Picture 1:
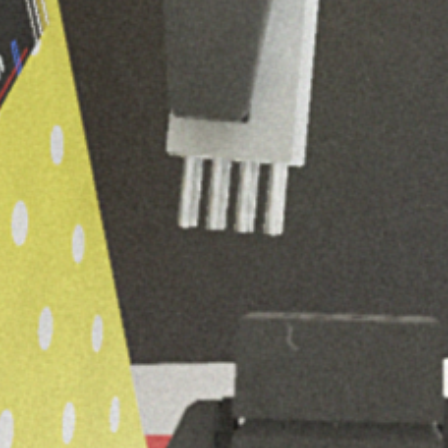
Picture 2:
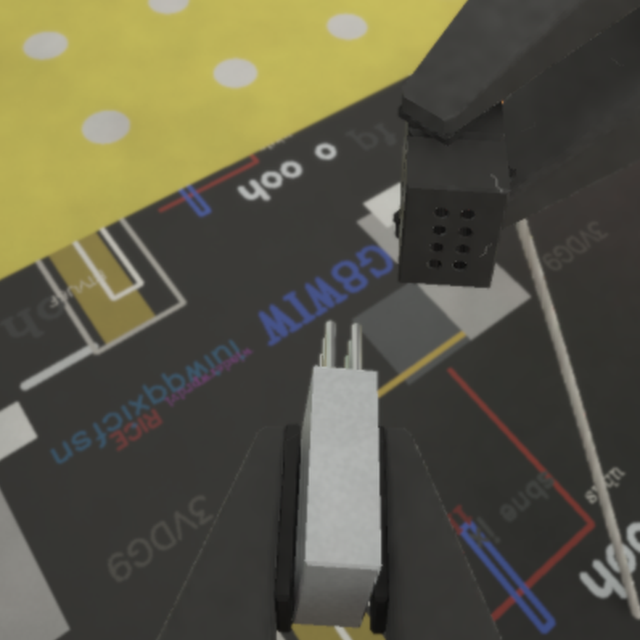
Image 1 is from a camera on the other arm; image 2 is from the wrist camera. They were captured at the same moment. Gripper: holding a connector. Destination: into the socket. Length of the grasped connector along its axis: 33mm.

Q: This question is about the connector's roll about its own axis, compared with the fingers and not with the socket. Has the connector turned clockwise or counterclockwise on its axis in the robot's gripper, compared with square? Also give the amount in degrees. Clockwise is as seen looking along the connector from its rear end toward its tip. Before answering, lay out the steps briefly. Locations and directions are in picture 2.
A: Across its tip, its midline runs from (321, 347) to (355, 350)
Square in the fingers, that would run from (321, 349) to (355, 349)
So it's rolled about 7° clockwise
Final answer: 7° clockwise
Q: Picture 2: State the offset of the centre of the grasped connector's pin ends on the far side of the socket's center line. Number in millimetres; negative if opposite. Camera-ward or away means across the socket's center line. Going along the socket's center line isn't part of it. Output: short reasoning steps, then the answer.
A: Picture 2: tip at (338, 349), socket at (450, 240)
Picture 1: tip at (229, 229), socket at (341, 316)
Let g be the gap along the axis, d the offset away from picture 2's camera, and s the offset to the right in picture 2
s ≈ -14.7 mm
In picture 2 it looks 14.7 mm out along the axis: 0.76 g + 0.65 d + 0.05 s = 14.7
In picture 1 it looks -13.6 mm across the axis (right is positive): -1.0 d + 0.02 s = -13.6
Solving: g = 8.9 mm, d = 13.3 mm
Final answer: +13.3
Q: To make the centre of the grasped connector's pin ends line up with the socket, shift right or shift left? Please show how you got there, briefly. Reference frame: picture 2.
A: Tip at (338, 349), socket at (450, 240)
Gap along the axis ≈ 9.0 mm
Pushed straight in, it lands at (343, 296)
Its miss has a component of 105.3 px left
Scale that way ≈ 7.15 px/mm
Offset = 105.3 / 7.15 = 14.7 mm
Final answer: right
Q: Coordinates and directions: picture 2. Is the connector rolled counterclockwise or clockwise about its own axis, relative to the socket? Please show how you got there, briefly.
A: Across its tip, its midline runs from (321, 347) to (355, 350)
Matched to the socket, that would run from (321, 349) to (355, 349)
So it's rolled about 7° clockwise
Final answer: clockwise
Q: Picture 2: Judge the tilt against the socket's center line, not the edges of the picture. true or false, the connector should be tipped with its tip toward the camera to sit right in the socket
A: true
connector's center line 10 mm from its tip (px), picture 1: (237, 145)
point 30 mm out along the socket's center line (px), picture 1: (348, 33)
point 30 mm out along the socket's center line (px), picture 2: (456, 451)
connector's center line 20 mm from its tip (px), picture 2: (336, 486)
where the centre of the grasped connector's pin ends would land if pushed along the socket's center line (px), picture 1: (225, 308)
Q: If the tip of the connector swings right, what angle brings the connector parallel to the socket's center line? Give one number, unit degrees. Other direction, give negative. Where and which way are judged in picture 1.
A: +3
